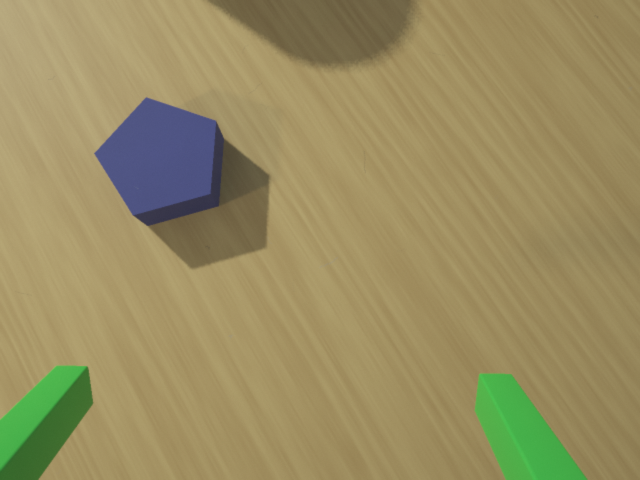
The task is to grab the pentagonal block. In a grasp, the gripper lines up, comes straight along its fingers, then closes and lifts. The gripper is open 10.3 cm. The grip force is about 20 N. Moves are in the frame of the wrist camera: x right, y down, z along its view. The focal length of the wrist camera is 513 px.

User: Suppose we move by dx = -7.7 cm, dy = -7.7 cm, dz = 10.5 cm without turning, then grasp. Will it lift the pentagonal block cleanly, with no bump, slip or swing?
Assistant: Yes

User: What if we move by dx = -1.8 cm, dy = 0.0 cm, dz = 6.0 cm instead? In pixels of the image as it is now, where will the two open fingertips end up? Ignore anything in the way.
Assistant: (113, 341) and (382, 346)

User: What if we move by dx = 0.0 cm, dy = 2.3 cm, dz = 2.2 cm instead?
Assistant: (123, 439) and (454, 445)
